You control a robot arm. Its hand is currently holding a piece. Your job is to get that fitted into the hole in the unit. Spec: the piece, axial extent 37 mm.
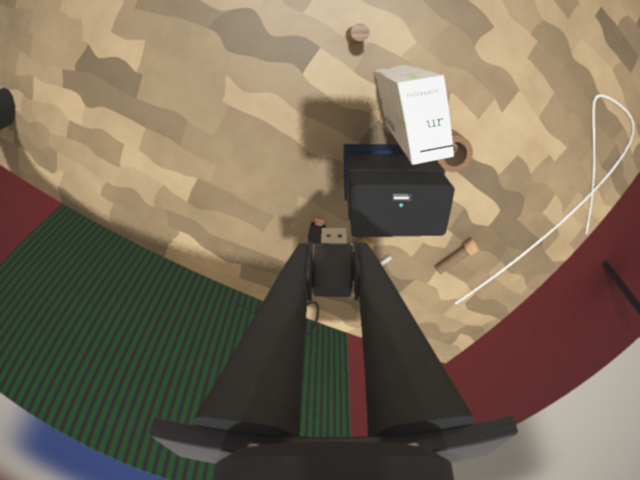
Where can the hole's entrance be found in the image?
(401, 197)

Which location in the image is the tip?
(334, 231)

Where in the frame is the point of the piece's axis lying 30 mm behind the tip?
(332, 279)

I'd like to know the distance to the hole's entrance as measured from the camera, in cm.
19.5 cm

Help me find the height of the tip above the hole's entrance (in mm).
43.1 mm

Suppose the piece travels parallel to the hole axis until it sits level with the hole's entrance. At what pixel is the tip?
(333, 191)

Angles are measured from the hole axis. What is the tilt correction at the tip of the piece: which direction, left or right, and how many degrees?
Left, 4°

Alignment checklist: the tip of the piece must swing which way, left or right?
left

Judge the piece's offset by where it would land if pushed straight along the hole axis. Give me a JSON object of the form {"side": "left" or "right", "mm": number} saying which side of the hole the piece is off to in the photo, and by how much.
{"side": "left", "mm": 40.5}

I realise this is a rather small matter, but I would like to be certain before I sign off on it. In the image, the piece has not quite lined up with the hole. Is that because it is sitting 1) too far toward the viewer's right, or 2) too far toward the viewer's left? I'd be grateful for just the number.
2

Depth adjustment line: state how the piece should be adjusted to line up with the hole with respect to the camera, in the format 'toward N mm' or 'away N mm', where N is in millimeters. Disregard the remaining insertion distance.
away 14.6 mm

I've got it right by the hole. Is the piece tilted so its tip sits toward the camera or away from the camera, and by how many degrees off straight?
Tip toward the camera, 9°

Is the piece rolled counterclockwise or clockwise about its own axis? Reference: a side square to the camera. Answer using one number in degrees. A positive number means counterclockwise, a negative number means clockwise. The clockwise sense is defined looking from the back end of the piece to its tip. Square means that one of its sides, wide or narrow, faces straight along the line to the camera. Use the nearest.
2
